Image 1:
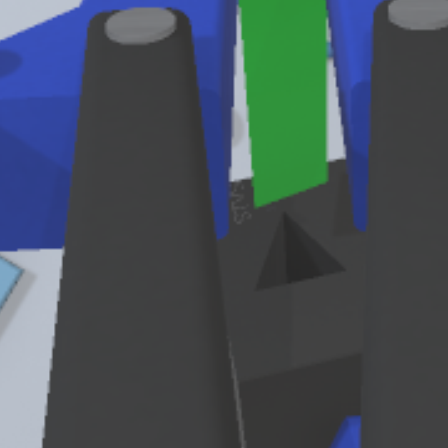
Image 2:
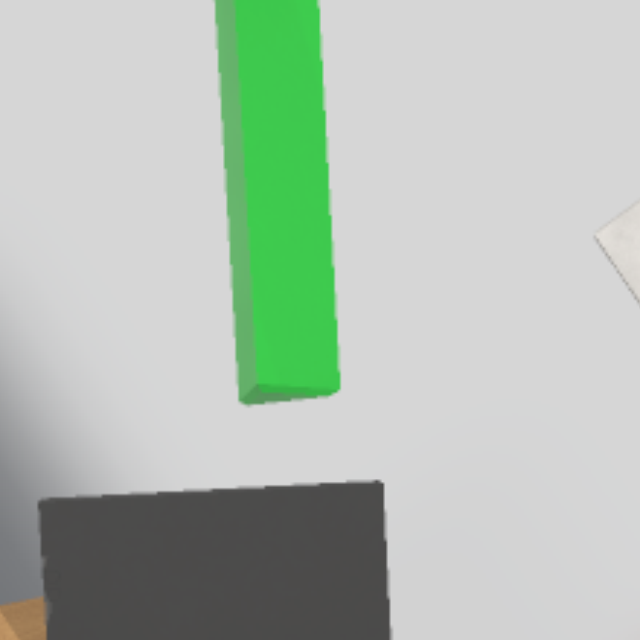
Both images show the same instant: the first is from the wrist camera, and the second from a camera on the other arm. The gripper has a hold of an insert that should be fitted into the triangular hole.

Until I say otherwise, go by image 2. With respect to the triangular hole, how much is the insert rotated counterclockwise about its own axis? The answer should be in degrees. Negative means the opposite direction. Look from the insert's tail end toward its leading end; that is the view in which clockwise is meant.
9.1
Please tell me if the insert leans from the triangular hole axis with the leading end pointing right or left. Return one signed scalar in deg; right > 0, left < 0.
0.3
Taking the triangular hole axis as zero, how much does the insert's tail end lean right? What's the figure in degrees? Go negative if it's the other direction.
-0.3
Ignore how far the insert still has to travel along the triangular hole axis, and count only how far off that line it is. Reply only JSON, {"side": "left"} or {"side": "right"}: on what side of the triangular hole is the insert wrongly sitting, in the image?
{"side": "right"}
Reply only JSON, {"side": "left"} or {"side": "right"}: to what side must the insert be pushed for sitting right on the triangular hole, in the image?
{"side": "left"}
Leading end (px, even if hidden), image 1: (283, 179)
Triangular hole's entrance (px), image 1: (294, 256)
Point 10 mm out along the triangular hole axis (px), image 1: (292, 213)
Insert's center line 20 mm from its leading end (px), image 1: (278, 81)
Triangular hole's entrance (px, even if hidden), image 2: (219, 501)
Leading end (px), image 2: (279, 398)
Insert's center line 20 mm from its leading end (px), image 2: (265, 169)
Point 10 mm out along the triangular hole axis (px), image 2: (212, 388)
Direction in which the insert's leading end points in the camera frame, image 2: [0.06, 1.00, 0.06]
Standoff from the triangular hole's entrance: 8.9 mm
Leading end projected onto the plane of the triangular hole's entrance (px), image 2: (284, 498)
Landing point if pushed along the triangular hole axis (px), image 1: (285, 217)
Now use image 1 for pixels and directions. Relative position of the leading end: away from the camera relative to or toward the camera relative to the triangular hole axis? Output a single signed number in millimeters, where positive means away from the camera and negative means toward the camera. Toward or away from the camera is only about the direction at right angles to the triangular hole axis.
5.8
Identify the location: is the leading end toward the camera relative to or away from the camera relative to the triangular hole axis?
Away
